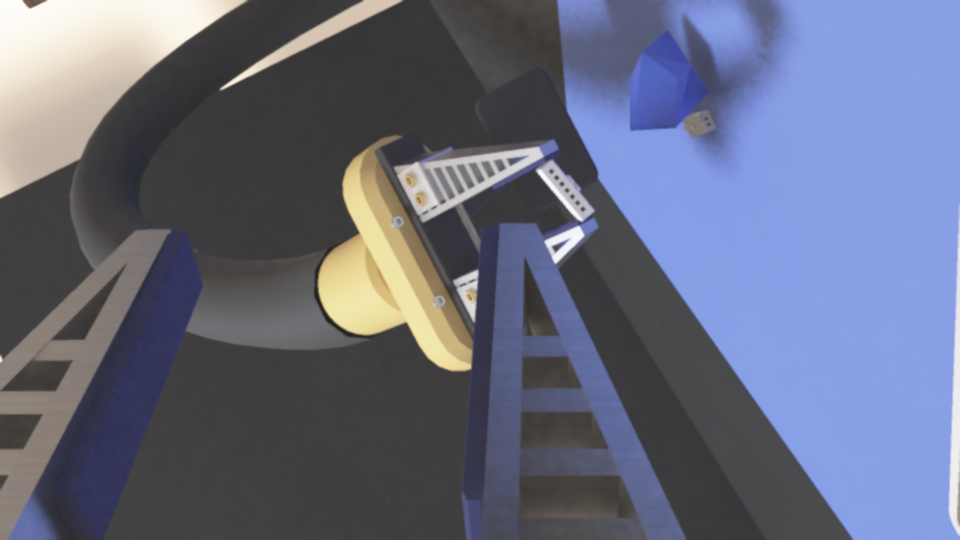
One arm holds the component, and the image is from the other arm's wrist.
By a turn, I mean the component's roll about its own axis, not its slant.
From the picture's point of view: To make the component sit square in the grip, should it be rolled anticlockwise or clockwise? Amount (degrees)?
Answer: Clockwise, 13°
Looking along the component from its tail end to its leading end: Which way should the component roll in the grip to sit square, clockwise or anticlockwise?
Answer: Anticlockwise
